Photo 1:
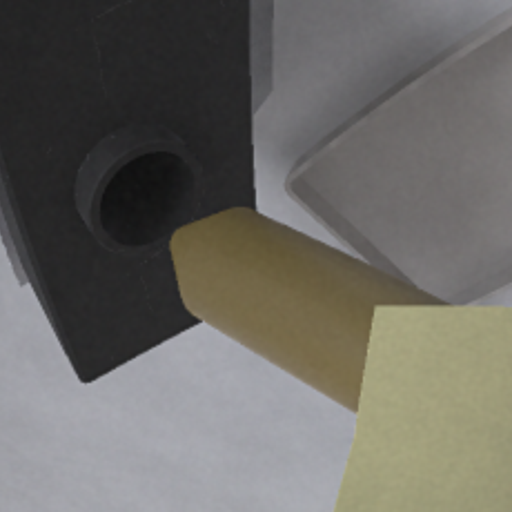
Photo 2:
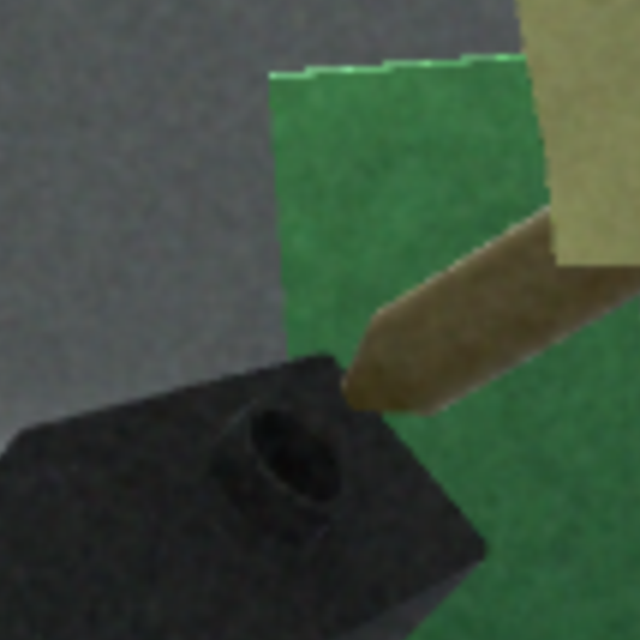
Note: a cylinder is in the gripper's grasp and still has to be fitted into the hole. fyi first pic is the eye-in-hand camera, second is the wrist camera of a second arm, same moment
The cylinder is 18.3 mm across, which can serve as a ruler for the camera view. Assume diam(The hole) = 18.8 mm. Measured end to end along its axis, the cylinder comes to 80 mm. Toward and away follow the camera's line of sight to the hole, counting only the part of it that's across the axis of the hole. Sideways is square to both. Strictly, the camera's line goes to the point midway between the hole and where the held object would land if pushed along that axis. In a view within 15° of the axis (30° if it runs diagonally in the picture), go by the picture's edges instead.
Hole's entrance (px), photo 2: (296, 455)
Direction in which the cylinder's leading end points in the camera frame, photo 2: [-0.76, 0.54, 0.36]
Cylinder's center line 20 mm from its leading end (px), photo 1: (266, 285)
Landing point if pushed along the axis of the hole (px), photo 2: (296, 455)
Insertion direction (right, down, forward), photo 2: [-0.59, 0.73, 0.34]
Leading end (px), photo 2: (351, 395)
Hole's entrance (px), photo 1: (148, 200)
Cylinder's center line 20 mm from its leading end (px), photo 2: (450, 336)
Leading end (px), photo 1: (182, 240)
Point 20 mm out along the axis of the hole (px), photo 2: (371, 373)
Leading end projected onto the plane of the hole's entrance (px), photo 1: (148, 199)
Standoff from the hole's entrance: 14.7 mm
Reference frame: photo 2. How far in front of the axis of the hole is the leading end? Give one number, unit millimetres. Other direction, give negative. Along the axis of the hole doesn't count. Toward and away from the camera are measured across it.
0.0
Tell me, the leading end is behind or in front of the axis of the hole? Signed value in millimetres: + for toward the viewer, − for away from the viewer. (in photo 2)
0.0
